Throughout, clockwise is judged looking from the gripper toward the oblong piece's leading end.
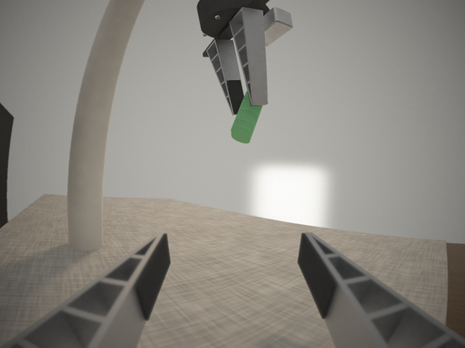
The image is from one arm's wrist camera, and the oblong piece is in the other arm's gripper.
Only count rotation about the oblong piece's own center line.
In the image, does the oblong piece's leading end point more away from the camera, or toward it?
toward
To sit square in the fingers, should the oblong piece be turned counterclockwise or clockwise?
counterclockwise
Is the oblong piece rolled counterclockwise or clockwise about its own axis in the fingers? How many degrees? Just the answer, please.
clockwise, 31°
